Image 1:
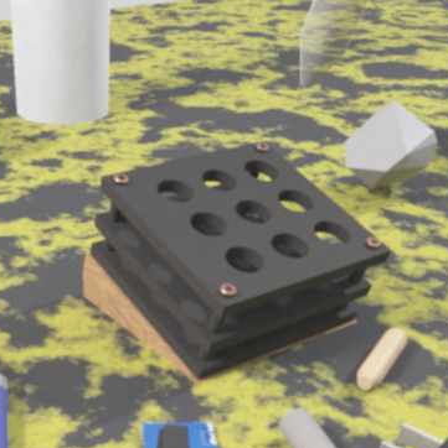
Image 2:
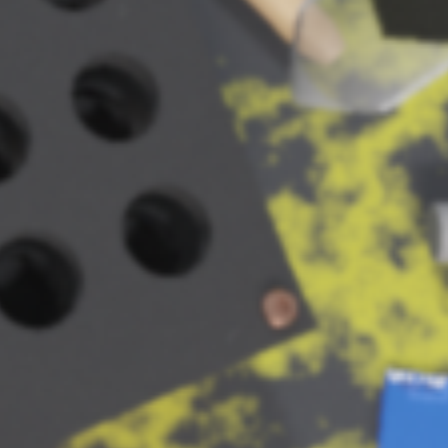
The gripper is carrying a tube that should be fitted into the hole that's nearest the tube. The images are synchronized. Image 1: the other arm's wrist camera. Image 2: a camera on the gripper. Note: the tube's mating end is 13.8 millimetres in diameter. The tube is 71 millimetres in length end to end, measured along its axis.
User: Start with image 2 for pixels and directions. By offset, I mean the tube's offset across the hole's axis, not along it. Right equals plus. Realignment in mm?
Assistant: 4 mm
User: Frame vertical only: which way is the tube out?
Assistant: Toward the top
